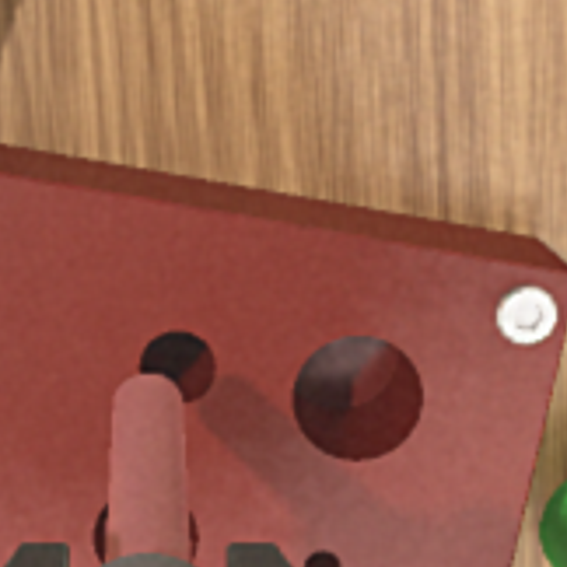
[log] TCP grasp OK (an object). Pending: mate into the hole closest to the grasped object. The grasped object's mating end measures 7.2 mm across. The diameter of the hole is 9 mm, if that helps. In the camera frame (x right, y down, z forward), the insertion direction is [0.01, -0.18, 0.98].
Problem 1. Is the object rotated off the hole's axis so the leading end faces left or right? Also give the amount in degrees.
left, 1°

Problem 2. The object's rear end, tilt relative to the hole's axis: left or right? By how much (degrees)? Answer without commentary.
right, 1°

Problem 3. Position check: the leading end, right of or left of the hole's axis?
left

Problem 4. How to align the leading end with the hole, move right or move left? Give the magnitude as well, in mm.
right, 3.2 mm

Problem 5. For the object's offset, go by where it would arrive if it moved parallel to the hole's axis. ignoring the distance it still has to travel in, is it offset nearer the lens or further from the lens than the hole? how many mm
nearer the lens, 1.8 mm

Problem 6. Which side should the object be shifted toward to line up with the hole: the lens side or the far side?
the far side

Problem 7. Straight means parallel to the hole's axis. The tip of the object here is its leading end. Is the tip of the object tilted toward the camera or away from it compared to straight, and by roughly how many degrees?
Toward the camera, 9°

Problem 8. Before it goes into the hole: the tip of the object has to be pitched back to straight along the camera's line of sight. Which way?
Away from the lens

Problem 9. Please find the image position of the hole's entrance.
(177,367)

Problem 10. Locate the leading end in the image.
(148,403)

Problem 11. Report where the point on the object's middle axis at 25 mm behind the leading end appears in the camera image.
(148,534)

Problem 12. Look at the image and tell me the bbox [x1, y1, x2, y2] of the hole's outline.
[138, 330, 216, 404]

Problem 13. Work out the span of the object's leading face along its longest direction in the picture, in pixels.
59 px

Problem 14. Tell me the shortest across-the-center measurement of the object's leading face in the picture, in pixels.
53 px

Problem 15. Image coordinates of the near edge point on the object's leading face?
(148,376)

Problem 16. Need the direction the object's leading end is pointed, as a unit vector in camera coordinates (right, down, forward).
[0.00, -0.32, 0.95]

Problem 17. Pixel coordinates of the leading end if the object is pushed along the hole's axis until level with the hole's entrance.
(150,352)

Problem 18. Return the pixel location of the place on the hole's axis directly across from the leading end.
(178,419)
